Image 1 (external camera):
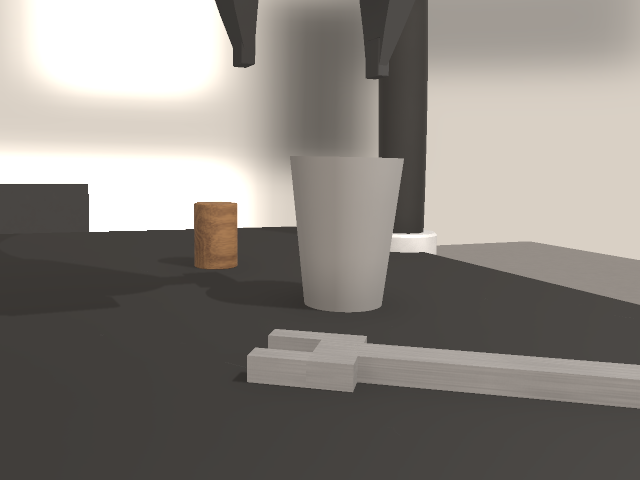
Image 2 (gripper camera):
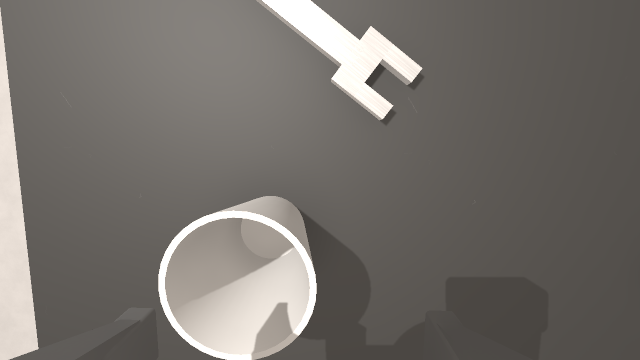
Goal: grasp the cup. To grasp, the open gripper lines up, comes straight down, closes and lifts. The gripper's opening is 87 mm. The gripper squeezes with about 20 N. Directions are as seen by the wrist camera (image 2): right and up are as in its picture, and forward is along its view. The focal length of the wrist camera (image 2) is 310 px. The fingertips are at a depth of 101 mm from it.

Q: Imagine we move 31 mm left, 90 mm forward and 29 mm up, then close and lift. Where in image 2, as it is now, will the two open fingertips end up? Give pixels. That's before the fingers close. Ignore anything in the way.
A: (183, 214) and (324, 215)

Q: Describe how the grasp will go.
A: It's held firmly, and lifts cleanly.
